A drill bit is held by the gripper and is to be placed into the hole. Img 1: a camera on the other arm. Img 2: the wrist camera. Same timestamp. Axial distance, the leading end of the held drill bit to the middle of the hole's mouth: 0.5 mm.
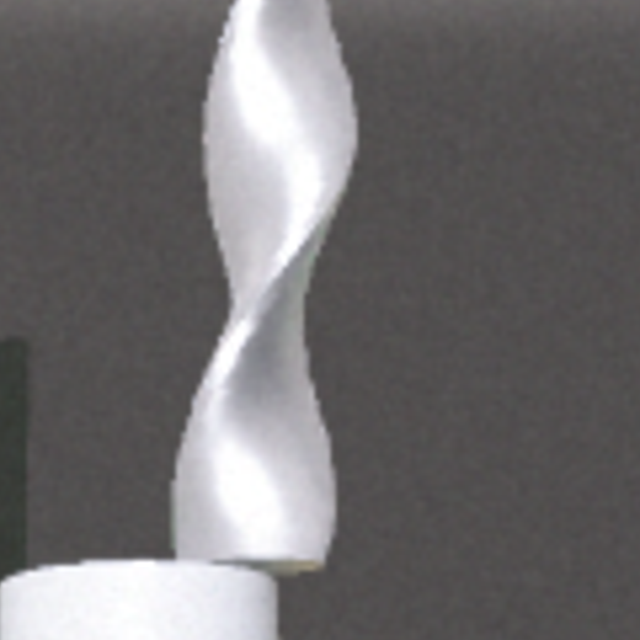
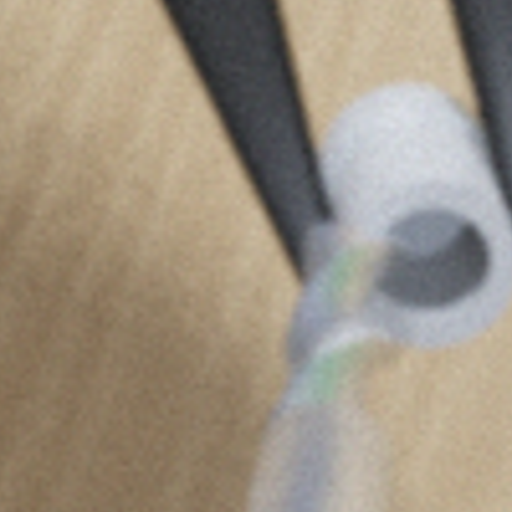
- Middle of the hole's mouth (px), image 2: [432, 264]
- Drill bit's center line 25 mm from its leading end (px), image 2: [343, 341]

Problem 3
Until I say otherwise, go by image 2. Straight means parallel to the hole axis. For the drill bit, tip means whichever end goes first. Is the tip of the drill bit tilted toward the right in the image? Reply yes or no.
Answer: yes
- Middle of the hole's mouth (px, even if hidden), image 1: [137, 588]
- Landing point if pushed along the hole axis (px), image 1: [249, 575]
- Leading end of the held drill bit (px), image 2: [356, 247]
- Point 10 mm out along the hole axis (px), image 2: [441, 295]
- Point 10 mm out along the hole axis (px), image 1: [137, 429]
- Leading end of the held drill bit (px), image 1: [249, 566]
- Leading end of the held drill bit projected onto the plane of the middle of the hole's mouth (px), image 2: [356, 246]

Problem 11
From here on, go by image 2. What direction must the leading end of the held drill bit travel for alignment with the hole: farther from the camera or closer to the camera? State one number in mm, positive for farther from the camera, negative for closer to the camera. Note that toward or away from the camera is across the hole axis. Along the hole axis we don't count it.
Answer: 3.5

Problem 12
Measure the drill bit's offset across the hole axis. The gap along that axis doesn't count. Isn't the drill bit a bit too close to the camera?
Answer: Yes
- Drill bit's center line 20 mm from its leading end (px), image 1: [272, 250]
